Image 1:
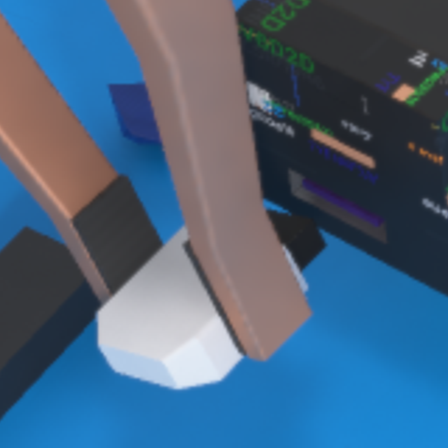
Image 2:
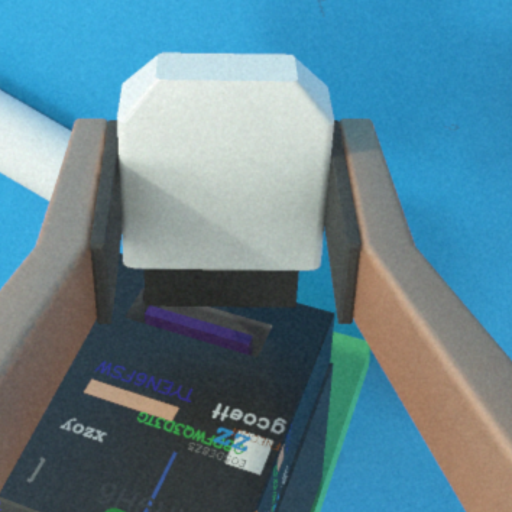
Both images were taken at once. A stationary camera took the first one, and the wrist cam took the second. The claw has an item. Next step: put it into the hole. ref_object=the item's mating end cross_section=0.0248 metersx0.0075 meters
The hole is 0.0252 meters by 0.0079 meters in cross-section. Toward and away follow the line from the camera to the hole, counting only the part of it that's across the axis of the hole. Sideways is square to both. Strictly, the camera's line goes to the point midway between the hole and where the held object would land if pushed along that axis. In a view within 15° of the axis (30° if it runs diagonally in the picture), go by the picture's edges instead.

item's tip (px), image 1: (279, 222)
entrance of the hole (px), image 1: (337, 206)
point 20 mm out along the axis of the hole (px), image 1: (274, 267)
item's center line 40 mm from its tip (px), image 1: (149, 355)
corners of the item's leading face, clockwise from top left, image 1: (231, 199), (313, 217), (328, 245), (246, 226)
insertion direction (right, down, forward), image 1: [0.54, -0.60, 0.60]
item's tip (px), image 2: (220, 292)
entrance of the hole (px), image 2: (198, 321)
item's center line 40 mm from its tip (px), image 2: (225, 86)
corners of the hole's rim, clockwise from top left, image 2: (142, 287), (272, 325), (257, 357), (124, 317)
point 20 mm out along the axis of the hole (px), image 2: (197, 236)
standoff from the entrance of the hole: 11.8 mm
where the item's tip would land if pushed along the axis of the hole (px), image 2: (220, 341)
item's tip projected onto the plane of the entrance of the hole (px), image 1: (316, 186)
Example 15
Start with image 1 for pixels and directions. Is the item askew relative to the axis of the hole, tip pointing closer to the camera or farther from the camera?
closer
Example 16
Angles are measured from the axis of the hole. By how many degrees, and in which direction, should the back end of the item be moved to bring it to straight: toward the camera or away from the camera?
2°, toward the camera
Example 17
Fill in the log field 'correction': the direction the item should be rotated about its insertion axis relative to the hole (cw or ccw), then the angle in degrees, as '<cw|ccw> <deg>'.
cw 21
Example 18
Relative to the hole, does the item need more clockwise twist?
Yes.
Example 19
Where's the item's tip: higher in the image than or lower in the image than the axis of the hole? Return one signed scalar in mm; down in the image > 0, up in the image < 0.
-6.0
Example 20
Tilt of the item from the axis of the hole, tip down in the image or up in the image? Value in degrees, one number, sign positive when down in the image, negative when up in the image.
-1
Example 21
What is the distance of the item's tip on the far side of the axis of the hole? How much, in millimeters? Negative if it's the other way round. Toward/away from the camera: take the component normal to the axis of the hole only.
0.5
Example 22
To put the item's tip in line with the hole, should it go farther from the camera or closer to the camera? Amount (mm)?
closer, 0.5 mm
